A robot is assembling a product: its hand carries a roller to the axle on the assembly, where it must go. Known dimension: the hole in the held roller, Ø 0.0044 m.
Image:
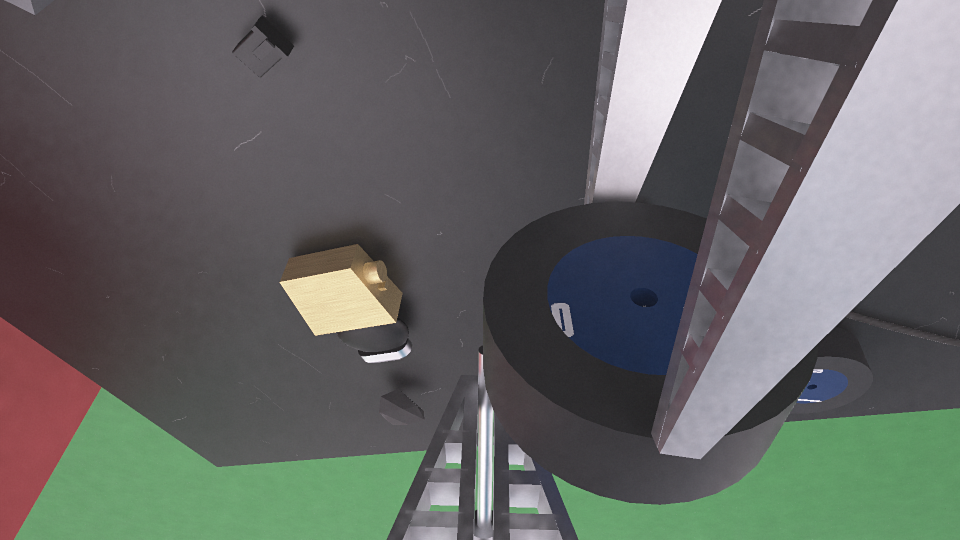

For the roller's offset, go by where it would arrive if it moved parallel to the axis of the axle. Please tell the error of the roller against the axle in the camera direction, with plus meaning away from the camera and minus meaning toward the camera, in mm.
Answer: -7.4 mm
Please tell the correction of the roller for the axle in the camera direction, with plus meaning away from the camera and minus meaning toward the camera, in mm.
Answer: +7.4 mm
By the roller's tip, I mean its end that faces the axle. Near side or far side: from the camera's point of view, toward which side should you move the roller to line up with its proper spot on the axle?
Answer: Far side
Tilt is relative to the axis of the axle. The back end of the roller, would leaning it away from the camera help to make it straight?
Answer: Yes
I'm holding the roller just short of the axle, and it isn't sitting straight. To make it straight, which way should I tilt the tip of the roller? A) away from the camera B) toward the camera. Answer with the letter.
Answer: B
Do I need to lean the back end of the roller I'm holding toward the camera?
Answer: No.
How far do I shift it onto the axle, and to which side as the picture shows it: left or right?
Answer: 26.5 mm to the left
